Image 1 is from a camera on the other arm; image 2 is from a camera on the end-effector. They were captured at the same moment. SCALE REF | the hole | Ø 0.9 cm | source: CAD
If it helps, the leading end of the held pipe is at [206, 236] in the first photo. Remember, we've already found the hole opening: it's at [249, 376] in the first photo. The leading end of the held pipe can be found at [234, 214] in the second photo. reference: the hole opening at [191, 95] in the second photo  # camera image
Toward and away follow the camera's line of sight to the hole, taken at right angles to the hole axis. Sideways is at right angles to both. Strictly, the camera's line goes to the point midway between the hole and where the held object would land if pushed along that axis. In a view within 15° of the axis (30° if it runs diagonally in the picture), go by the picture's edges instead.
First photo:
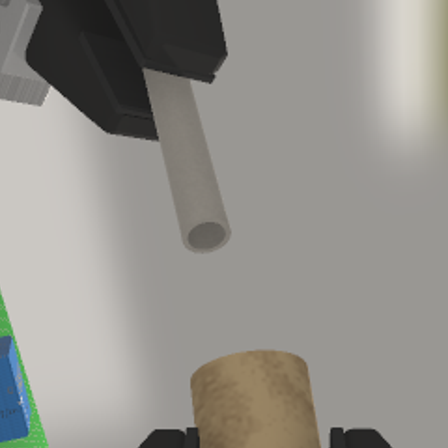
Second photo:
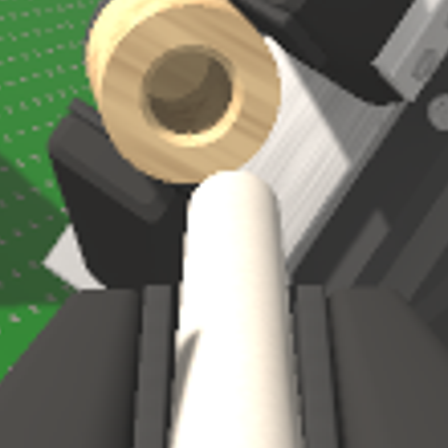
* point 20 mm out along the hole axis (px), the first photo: [234, 269]
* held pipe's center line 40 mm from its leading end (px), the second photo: [235, 394]
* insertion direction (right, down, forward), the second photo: [-0.14, -0.34, 0.93]
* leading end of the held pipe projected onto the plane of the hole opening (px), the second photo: [195, 144]
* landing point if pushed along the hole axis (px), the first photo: [223, 370]
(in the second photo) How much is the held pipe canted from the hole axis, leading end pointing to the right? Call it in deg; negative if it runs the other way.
8
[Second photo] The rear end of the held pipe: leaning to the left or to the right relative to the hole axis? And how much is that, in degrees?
left, 8°
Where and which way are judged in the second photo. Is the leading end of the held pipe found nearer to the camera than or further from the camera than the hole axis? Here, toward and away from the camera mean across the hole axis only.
further
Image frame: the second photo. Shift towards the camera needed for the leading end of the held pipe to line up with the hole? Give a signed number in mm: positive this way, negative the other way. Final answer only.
5
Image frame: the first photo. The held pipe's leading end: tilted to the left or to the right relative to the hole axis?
right
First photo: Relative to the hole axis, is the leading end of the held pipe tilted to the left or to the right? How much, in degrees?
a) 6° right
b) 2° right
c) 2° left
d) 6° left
a
